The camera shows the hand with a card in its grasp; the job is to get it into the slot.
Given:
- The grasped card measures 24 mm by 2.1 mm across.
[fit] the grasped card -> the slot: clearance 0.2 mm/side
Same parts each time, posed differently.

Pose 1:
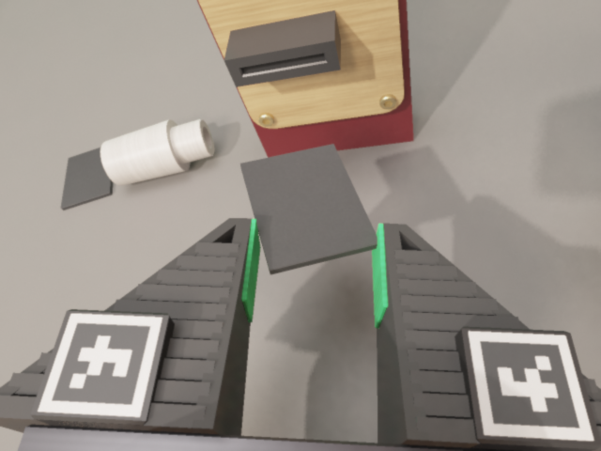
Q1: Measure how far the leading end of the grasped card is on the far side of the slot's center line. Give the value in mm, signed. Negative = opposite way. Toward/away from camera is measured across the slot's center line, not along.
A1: 2.6
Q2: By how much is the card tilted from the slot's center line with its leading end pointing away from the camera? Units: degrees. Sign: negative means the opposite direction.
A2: 7
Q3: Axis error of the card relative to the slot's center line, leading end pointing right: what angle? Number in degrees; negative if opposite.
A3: -18
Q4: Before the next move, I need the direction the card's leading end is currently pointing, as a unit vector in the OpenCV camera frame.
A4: [-0.27, -0.76, 0.59]

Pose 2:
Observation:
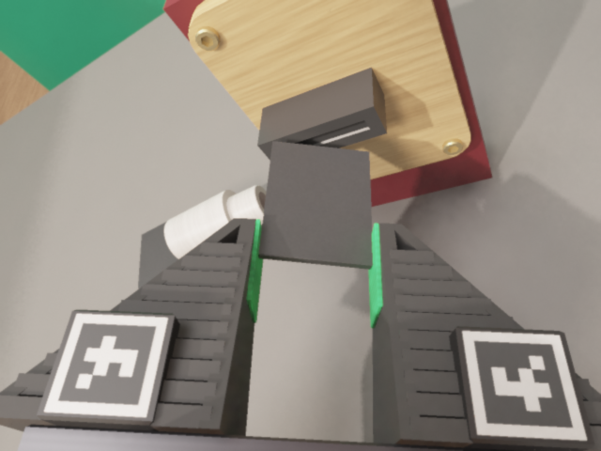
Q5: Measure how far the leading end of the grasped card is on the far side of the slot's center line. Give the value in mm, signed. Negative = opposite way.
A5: 0.1
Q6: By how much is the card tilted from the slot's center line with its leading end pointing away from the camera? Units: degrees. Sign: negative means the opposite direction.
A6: 1
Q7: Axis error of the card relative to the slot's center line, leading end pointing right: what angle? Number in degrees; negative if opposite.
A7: 0
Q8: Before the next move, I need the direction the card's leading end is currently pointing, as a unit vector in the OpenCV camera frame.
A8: [0.06, -0.83, 0.55]

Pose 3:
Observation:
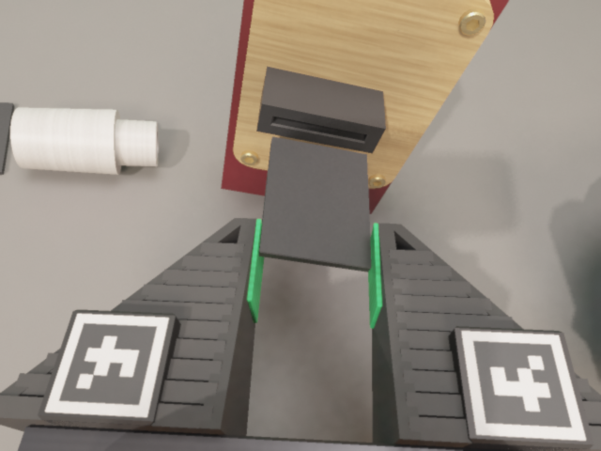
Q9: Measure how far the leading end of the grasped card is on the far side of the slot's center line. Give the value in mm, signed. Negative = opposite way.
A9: 0.0
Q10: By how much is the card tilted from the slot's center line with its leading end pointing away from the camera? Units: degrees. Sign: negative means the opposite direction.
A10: 0
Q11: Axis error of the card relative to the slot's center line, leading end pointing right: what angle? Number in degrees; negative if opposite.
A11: 0
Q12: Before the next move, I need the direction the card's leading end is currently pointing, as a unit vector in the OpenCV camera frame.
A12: [0.05, -0.84, 0.54]
